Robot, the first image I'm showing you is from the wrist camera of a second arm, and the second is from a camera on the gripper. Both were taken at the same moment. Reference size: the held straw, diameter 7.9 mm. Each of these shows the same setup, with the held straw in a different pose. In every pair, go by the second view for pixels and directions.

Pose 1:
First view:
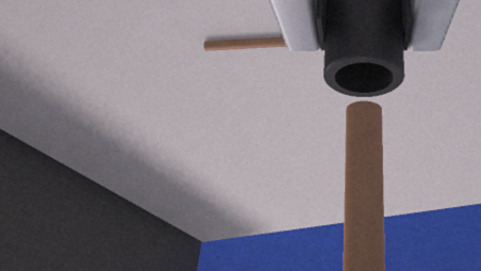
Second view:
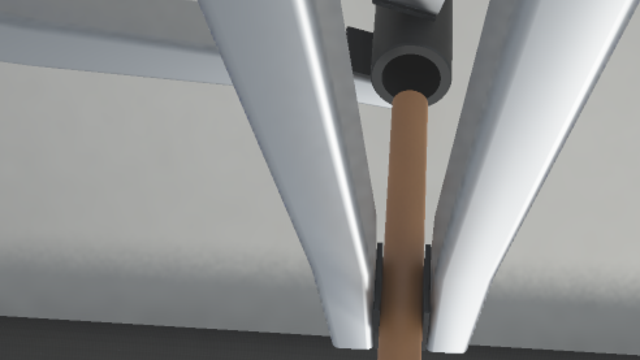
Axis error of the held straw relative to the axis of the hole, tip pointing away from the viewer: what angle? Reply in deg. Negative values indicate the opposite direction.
0
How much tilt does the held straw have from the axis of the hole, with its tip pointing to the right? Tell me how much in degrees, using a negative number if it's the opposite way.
0
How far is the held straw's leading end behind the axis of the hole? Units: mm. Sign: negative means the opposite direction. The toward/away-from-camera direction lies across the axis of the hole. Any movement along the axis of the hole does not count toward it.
0.0
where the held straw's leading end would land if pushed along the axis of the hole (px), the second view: x=411, y=78
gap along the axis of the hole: 8.0 mm

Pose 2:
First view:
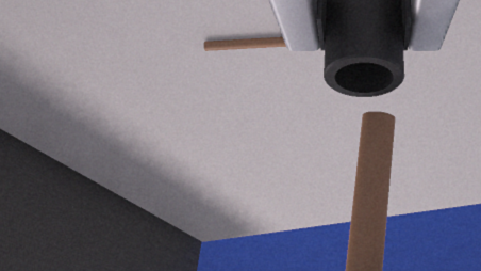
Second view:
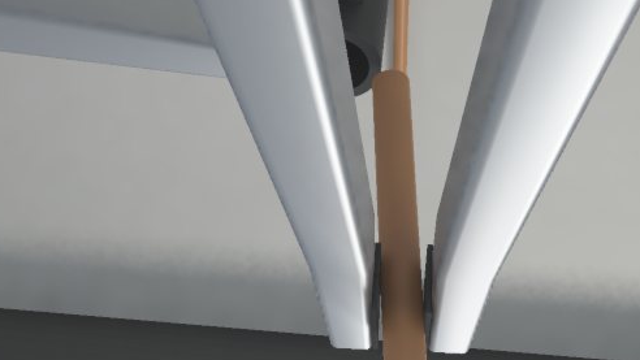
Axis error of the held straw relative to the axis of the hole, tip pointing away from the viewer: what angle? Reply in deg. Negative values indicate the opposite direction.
-8
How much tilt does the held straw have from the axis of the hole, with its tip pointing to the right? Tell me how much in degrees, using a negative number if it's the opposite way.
-7
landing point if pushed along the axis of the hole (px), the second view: x=392, y=69
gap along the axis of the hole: 4.1 mm

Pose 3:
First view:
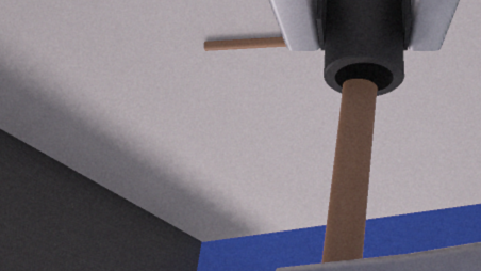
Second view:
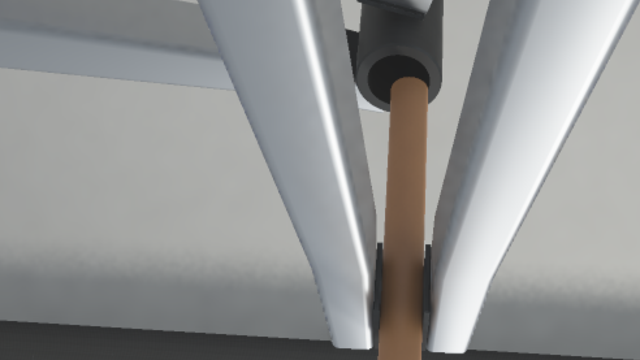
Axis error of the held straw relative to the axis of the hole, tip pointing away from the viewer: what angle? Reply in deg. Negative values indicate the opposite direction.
-5
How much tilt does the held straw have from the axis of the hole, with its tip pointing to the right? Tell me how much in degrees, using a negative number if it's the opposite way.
0
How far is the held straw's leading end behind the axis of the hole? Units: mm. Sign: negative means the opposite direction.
1.8
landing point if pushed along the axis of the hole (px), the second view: x=409, y=88
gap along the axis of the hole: 0.7 mm
